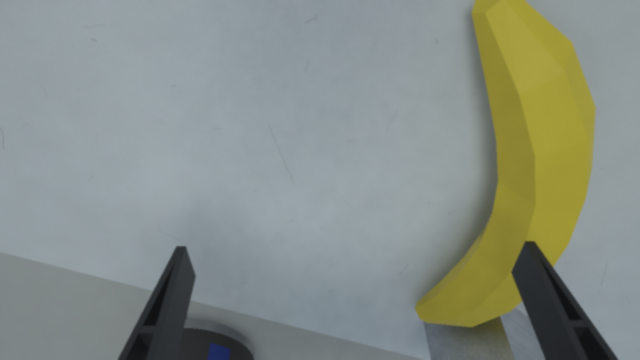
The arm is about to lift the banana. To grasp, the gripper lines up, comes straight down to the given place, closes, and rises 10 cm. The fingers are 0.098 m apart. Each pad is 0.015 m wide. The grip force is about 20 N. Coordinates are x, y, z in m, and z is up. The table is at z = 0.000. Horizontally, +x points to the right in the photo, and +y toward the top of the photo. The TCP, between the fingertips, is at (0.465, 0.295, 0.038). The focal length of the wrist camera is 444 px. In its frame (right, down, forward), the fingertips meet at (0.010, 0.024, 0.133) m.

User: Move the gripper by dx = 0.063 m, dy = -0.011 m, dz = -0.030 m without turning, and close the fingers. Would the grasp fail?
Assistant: No

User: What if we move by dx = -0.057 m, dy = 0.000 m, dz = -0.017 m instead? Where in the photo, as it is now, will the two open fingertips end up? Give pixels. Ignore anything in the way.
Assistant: (29, 220) and (327, 216)

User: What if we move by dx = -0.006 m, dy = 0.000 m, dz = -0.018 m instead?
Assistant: (183, 216) and (479, 212)

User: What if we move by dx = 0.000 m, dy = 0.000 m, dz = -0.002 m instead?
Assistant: (192, 257) and (515, 252)
